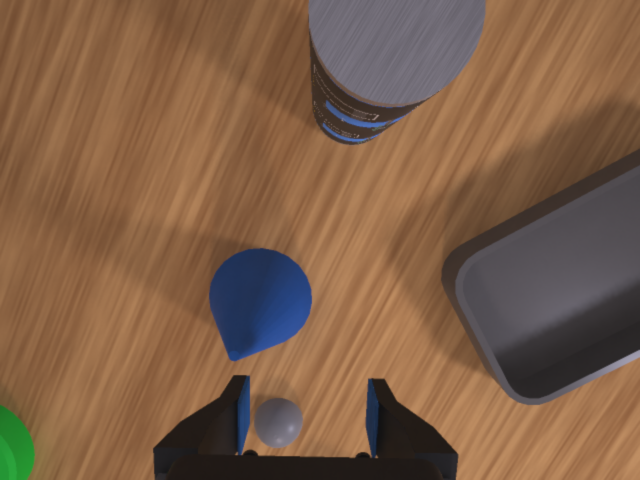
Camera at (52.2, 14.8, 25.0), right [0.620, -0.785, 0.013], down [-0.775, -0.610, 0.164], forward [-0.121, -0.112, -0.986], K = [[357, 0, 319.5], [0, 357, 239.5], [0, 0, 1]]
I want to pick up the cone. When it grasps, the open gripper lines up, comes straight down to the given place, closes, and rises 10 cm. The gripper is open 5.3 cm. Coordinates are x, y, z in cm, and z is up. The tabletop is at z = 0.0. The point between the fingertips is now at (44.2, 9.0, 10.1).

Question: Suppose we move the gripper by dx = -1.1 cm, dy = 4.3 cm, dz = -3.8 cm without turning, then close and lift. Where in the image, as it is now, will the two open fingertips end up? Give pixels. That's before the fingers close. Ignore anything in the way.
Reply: (188, 327) and (285, 330)

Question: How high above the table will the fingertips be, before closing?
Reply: 6.3 cm

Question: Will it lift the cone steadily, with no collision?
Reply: Yes

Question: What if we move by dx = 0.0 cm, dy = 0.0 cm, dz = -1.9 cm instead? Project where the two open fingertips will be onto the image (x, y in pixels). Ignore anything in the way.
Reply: (257, 376) and (361, 379)

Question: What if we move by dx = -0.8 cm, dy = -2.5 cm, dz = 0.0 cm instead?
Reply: (283, 441) and (397, 444)

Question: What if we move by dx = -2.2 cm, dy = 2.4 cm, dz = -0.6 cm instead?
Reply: (183, 396) and (295, 399)

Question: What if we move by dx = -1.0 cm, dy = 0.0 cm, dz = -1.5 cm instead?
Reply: (244, 395) and (350, 397)

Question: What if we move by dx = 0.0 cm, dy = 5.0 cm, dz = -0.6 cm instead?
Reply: (163, 329) and (280, 332)

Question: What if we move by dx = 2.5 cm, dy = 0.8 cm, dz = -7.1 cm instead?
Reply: (283, 297) and (366, 299)
